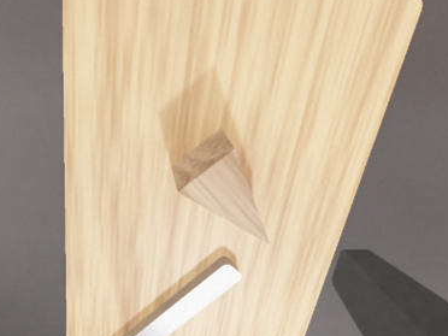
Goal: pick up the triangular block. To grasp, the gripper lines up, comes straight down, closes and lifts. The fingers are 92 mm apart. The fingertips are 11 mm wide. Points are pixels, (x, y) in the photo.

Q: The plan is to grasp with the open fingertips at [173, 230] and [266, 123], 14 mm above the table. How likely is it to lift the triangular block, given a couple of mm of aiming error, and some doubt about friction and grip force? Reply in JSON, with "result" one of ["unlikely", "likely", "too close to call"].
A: {"result": "likely"}
